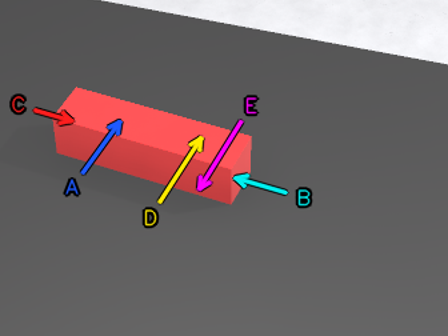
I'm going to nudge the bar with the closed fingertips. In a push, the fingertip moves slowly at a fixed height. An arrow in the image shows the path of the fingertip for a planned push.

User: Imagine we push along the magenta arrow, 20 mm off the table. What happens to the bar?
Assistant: It slides, and turns clockwise by about 40° (seen from above).

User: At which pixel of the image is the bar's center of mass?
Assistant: [152, 144]

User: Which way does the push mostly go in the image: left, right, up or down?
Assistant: down

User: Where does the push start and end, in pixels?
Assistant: From [241, 121] to [199, 188]
